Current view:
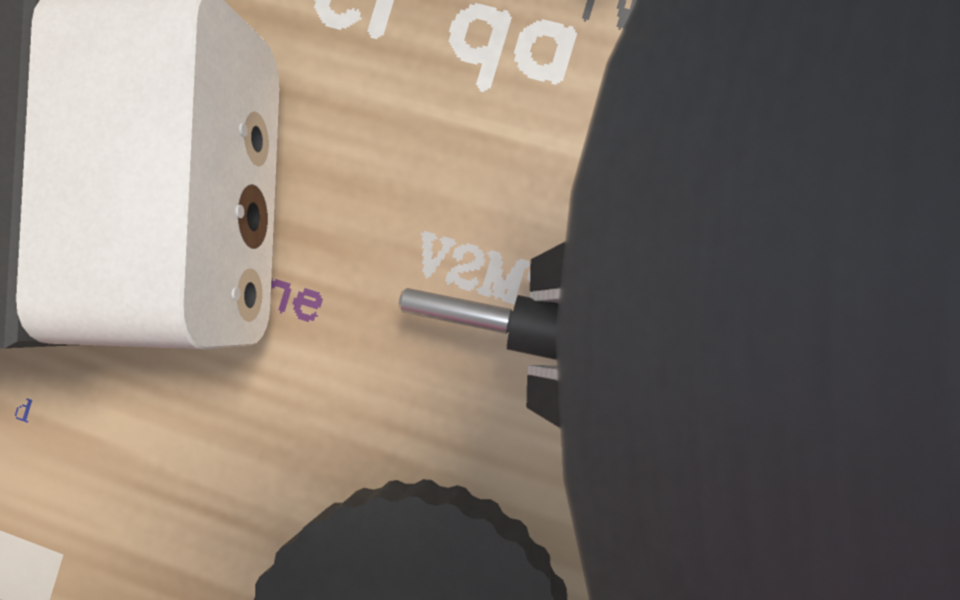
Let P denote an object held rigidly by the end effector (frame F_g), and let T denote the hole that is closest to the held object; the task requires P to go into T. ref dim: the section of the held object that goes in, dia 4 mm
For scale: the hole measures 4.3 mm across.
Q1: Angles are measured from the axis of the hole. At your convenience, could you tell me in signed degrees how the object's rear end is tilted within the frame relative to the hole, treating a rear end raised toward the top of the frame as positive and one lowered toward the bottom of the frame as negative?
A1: -9.8°
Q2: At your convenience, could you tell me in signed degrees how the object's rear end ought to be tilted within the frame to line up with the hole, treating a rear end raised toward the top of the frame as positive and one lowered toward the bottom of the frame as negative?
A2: +9.8°
